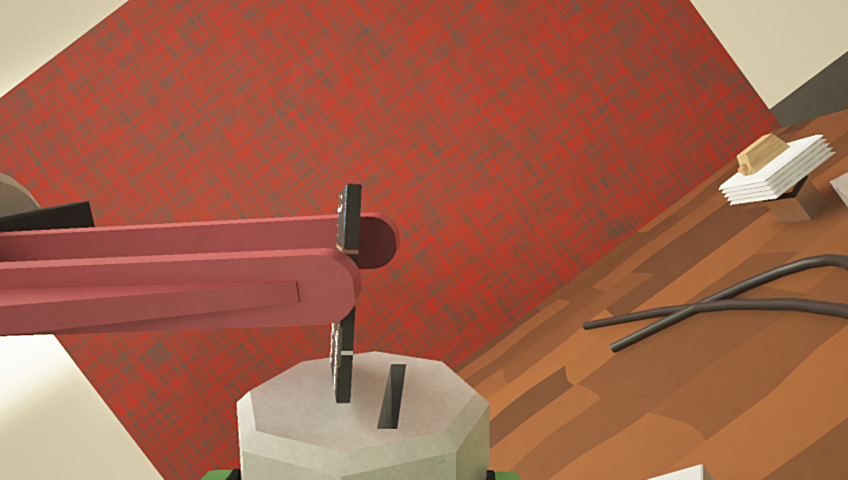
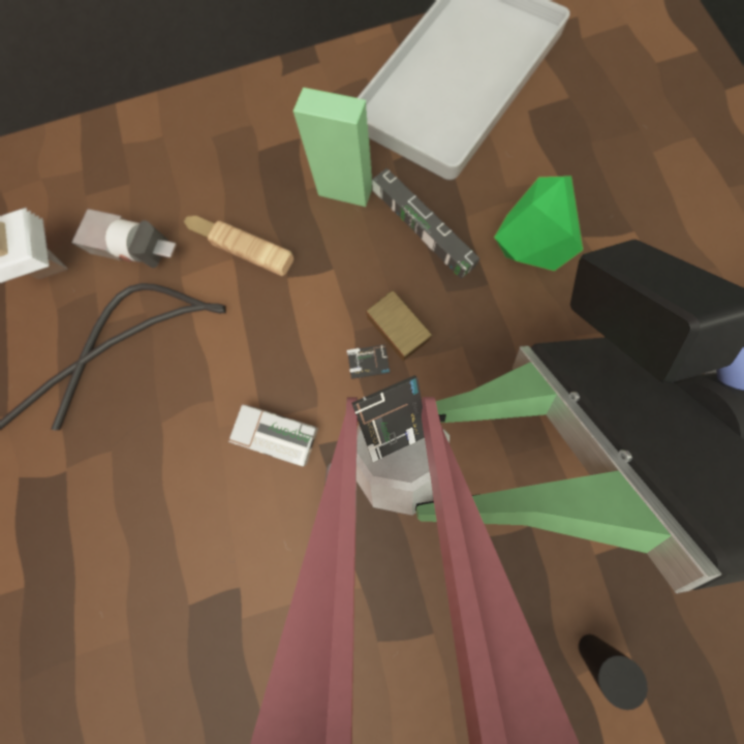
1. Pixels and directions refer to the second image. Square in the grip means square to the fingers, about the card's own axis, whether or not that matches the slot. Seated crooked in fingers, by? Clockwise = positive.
-20°
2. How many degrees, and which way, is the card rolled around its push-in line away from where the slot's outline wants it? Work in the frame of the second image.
13° counterclockwise.
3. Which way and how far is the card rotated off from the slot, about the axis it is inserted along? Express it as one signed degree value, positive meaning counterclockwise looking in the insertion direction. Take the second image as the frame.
+13°
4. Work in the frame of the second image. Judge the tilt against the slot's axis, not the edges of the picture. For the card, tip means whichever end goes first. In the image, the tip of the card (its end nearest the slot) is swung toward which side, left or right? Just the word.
right
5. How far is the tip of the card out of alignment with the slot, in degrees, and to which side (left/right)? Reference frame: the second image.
8 degrees, right
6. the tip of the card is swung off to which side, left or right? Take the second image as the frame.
right
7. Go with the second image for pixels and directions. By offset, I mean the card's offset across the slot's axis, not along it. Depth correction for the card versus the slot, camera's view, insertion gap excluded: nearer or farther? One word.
farther
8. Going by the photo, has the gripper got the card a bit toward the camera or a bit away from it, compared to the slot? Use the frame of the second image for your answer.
A bit toward the camera, 9.3 mm.
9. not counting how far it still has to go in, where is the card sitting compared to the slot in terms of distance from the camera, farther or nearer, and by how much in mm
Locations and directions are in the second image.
nearer, 9.3 mm
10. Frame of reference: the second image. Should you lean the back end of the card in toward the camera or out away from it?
toward
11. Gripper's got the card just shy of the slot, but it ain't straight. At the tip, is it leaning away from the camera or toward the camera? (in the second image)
Toward
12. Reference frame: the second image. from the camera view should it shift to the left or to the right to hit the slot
to the left
